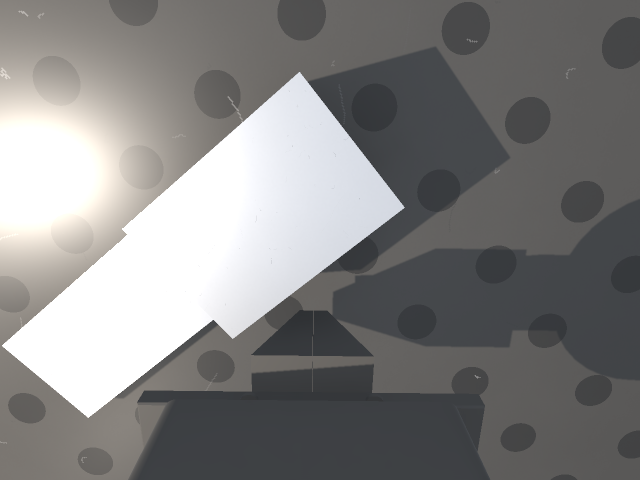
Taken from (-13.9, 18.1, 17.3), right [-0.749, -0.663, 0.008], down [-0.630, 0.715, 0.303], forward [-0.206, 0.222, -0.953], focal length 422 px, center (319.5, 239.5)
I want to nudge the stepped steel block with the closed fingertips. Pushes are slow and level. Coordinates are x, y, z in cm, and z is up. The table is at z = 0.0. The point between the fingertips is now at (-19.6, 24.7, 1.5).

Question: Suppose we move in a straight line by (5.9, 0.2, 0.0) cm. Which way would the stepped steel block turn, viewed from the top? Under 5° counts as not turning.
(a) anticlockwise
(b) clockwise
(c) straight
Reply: b

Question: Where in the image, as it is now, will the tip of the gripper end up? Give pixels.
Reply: (196, 236)

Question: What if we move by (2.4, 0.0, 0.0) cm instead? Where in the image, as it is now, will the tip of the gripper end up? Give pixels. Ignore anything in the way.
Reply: (269, 289)

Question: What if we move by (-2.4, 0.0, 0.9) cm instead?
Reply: (356, 367)

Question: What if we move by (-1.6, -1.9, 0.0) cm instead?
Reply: (371, 314)

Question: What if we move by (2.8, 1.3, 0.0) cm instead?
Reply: (242, 304)
